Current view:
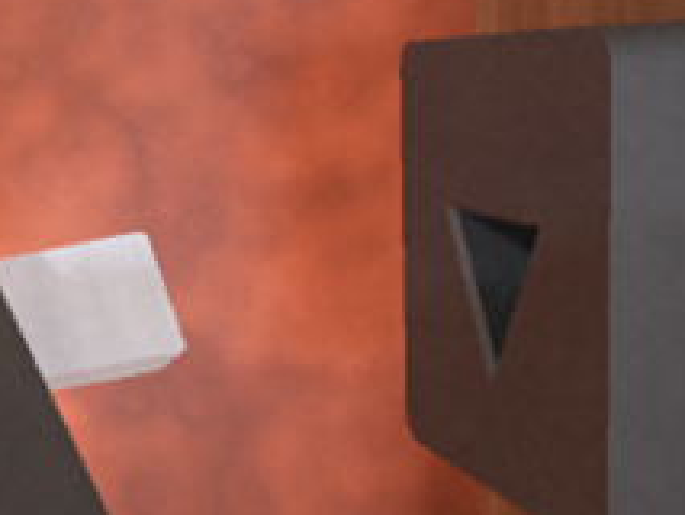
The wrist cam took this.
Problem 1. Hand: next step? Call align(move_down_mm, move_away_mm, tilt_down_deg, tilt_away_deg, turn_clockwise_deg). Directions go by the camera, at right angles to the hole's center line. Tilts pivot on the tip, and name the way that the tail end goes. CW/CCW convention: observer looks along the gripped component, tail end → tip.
align(-0.9, 4.8, -6, -3, -40)
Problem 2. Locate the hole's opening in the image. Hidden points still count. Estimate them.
[490, 270]
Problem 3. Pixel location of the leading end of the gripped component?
[164, 316]
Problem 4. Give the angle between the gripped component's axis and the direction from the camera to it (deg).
80.3°
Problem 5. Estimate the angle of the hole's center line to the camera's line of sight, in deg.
65.0°
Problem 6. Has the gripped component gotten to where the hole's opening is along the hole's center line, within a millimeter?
No
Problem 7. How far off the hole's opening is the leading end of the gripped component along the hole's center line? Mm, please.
19.8 mm
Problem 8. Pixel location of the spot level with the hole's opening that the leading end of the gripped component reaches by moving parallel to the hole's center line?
[532, 283]
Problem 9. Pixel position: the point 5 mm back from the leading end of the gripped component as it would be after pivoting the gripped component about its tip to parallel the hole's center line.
[71, 325]
